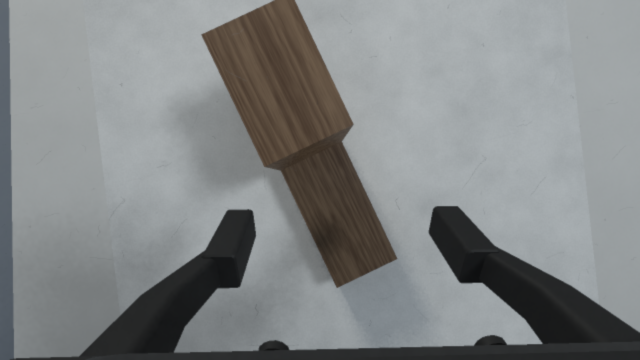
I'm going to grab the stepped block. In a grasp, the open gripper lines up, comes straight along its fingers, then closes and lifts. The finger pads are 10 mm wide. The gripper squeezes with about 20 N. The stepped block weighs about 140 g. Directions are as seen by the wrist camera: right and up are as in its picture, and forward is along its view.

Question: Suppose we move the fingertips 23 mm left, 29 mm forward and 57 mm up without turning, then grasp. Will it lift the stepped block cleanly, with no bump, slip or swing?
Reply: Yes

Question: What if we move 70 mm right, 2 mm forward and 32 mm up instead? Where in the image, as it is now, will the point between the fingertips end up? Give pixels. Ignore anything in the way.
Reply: (520, 138)

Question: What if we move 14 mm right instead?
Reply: (378, 221)
